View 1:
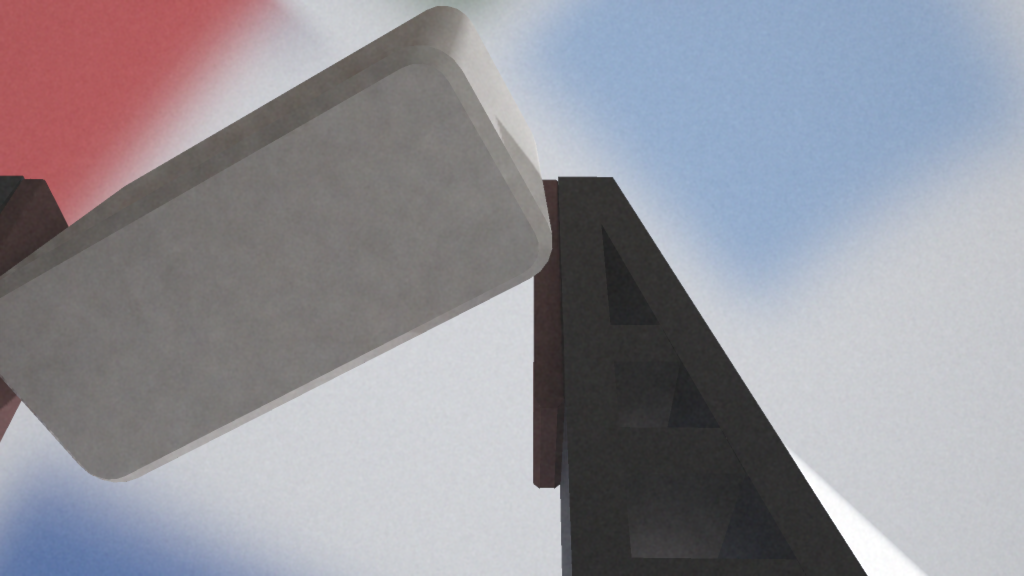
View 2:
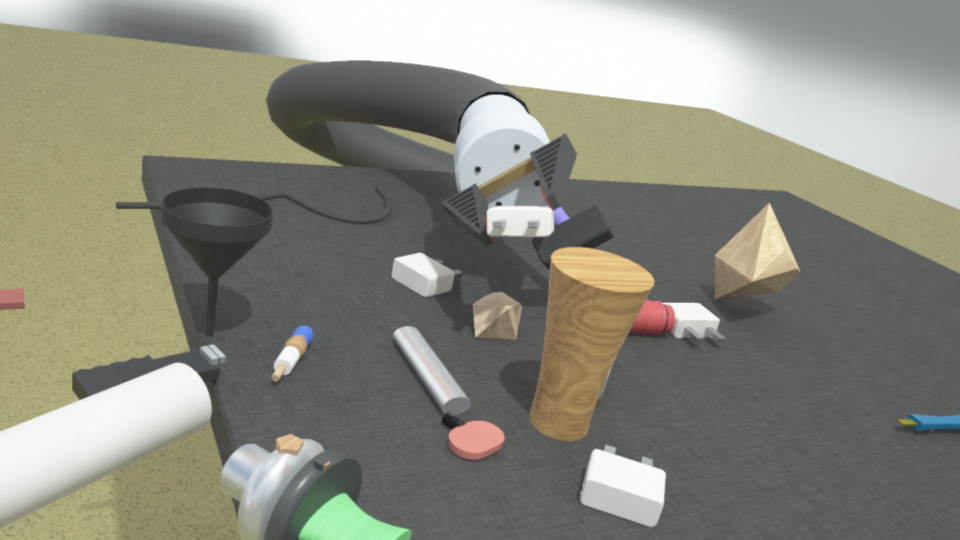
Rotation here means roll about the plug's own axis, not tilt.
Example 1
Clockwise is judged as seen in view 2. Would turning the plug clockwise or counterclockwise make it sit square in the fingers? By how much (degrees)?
28° counterclockwise

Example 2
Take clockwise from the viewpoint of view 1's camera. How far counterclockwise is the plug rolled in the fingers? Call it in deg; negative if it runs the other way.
28

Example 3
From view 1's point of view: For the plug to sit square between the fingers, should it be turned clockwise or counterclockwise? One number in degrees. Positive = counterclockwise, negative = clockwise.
-28
